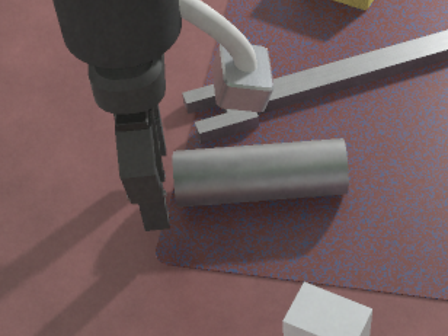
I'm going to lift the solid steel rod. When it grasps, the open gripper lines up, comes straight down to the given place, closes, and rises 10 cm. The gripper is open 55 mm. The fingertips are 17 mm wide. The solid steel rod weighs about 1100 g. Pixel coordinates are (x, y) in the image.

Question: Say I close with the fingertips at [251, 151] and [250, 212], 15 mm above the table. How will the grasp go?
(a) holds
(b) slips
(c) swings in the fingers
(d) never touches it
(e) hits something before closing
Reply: a
